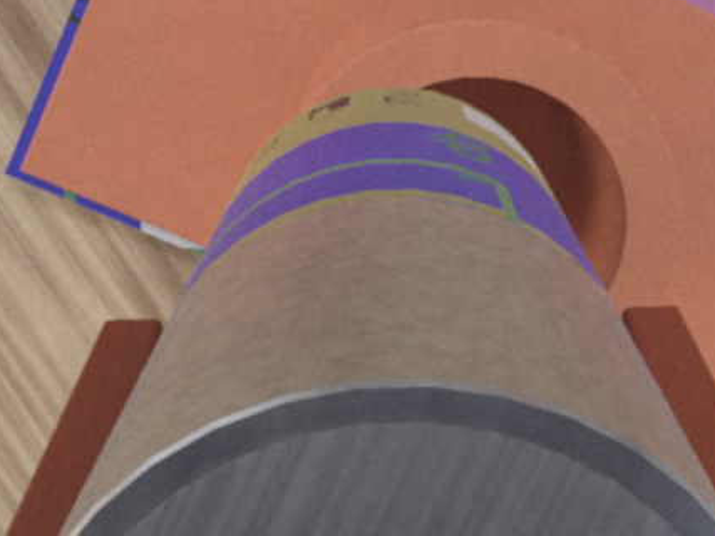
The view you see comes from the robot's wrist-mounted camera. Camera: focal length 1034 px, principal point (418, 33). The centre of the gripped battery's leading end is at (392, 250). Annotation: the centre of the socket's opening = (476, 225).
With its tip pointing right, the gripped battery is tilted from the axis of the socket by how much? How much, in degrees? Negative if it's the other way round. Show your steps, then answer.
Tip at (392, 250)
30 mm back along its center line: (395, 398)
If it were straight, that would be at (395, 398)
The difference has a component of 0.0 px left
At about 14.34 px/mm, that's 0.0 / 14.34 = 0.0 mm
Its rear end leans asin(0.0 / 30) = 0° that way
So: 0
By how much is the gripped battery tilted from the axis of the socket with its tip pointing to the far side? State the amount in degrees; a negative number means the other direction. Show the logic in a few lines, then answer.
Tip at (392, 250)
30 mm back along its center line: (395, 398)
If it were straight, that would be at (395, 398)
The difference has a component of 0.0 px to the near side
At about 13.52 px/mm, that's 0.0 / 13.52 = 0.0 mm
Its rear end leans asin(0.0 / 30) = 0° that way
So: 0
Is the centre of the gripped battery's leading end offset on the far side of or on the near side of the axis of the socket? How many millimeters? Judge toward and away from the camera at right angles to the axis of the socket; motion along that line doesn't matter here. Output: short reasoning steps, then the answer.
Tip at (392, 250), socket at (476, 225)
Gap along the axis ≈ 11.6 mm
Pushed straight in, it lands at (392, 214)
Its miss has a component of 23.6 px to the near side
Scale that way ≈ 8.79 px/mm
Offset = 23.6 / 8.79 = 2.7 mm
So: Near side, 2.7 mm
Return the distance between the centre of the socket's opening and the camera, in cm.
11.6 cm
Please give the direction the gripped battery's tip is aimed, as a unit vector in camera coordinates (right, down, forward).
[-0.03, -0.13, 0.99]
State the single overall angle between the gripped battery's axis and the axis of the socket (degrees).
0°
